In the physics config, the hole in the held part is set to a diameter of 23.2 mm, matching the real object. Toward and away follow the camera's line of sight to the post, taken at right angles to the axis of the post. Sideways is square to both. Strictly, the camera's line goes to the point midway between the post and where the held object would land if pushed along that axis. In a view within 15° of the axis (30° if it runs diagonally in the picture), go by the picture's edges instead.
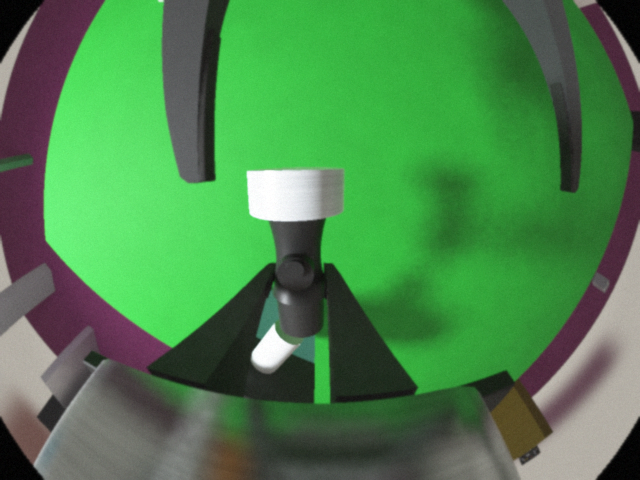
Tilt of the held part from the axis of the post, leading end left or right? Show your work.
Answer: Leading end at [301, 323]
50 mm back along its center line: [298, 246]
If it were straight, that would be at [351, 261]
The difference has a component of 50.1 px left
At about 1.95 px/mm, that's 50.1 / 1.95 = 25.7 mm
Its tail end leans asin(25.7 / 50) = 31° that way, so its leading end points right
So: right
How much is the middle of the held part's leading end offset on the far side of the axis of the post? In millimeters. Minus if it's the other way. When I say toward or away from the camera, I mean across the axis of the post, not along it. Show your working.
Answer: Leading end at [301, 323], post at [289, 331]
Gap along the axis ≈ 17.7 mm
Pushed straight on, it lands at [287, 339]
Its miss has a component of 7.0 px towards the camera
Scale that way ≈ 0.95 px/mm
Offset = 7.0 / 0.95 = 7.4 mm
So: -7.4
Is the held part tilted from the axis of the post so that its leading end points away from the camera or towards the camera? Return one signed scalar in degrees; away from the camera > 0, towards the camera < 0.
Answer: +13
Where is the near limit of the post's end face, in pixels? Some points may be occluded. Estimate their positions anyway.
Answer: [282, 339]
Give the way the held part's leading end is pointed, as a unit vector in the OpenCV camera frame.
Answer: [0.00, 0.94, 0.34]
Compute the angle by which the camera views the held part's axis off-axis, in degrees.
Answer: 49°
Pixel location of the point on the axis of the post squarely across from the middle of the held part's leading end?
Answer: [302, 315]
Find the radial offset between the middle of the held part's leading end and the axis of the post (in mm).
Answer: 7.8 mm
